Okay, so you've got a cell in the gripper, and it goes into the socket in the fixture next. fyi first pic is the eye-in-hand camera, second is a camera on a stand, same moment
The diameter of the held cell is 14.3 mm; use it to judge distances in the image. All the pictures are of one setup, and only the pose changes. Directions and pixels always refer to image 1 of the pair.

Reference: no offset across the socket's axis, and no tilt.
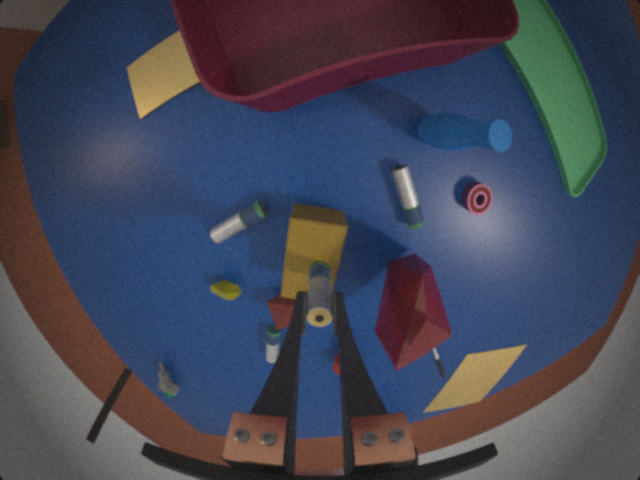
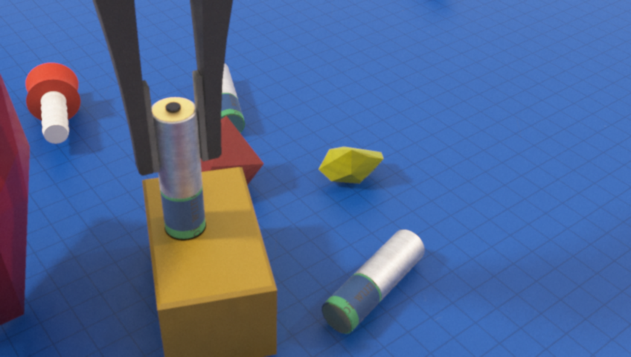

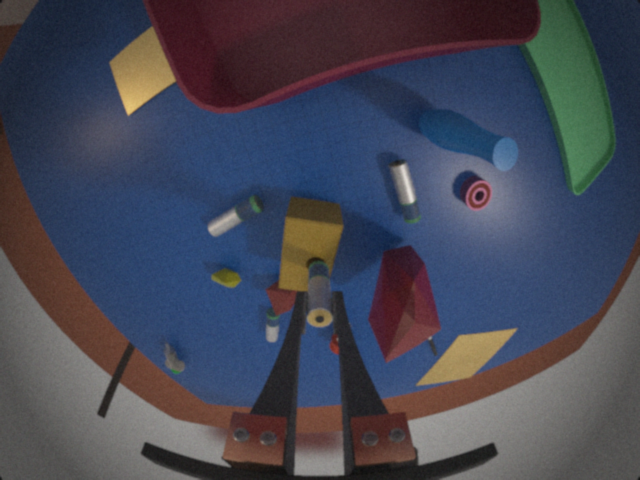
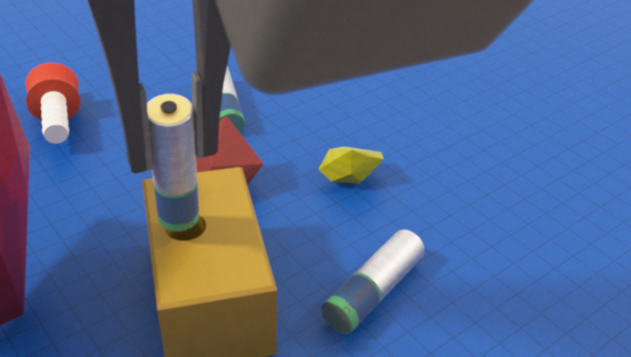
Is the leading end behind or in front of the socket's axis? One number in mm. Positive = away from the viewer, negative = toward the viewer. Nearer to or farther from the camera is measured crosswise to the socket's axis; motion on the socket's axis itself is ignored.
-1.3
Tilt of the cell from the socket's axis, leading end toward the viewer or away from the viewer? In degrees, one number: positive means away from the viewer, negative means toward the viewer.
8
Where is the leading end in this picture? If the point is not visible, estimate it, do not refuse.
x=318, y=269
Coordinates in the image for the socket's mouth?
x=315, y=264
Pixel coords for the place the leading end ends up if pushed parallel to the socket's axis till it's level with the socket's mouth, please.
x=318, y=263

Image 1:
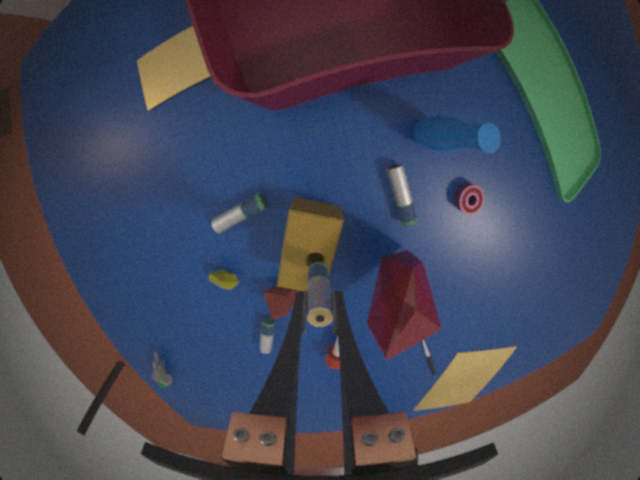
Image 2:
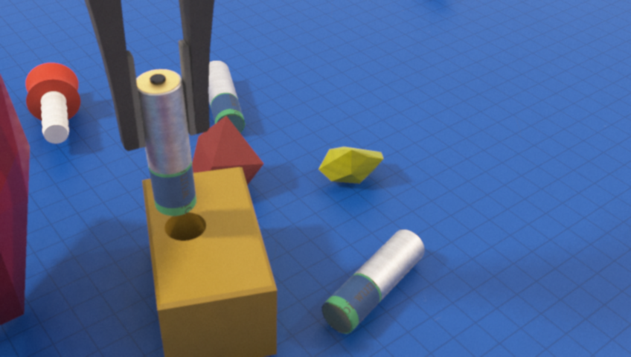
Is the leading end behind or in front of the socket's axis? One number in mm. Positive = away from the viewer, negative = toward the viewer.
1.5
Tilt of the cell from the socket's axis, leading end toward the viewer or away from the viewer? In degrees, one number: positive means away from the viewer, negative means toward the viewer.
0
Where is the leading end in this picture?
x=318, y=270
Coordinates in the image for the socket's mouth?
x=315, y=261
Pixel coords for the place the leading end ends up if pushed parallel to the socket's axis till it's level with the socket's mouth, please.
x=318, y=262
